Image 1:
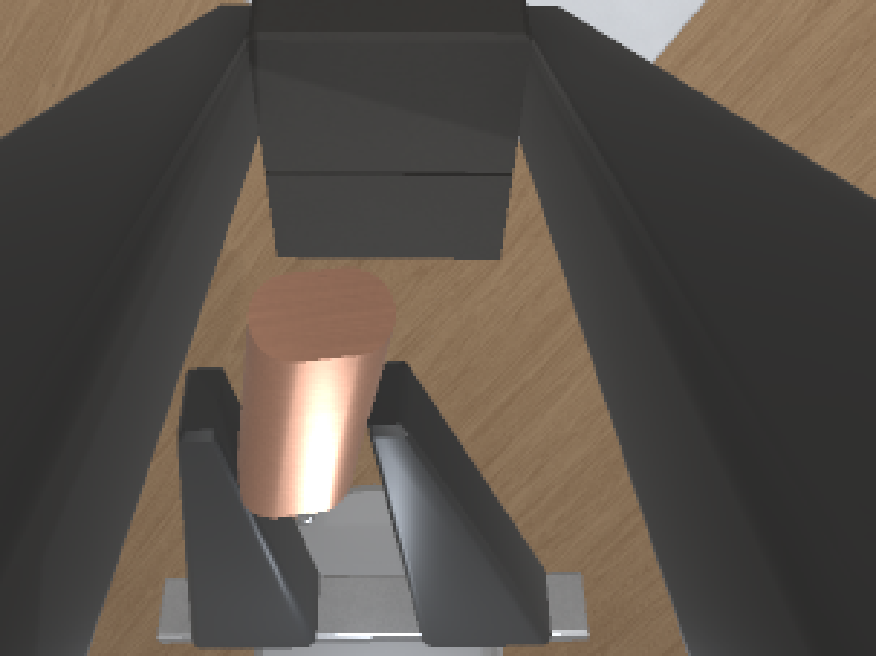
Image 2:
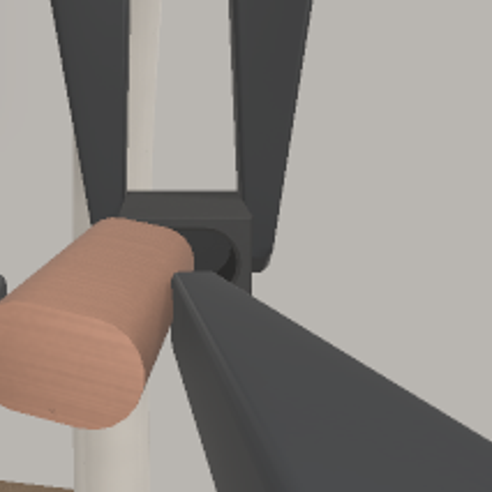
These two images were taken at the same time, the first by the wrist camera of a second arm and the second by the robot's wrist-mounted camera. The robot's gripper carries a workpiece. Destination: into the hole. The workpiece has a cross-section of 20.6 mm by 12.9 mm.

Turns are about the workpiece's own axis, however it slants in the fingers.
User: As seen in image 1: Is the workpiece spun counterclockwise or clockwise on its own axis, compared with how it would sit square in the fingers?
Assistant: counterclockwise
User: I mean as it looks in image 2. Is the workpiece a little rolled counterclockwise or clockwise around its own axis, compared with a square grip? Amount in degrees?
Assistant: 11° clockwise
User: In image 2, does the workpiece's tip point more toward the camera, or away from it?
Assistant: away
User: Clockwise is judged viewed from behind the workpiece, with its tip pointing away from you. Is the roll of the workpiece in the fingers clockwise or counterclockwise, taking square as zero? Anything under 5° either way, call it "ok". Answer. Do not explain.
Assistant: clockwise
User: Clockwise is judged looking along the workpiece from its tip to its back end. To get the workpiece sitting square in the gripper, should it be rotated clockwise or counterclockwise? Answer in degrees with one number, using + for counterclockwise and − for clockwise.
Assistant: -11
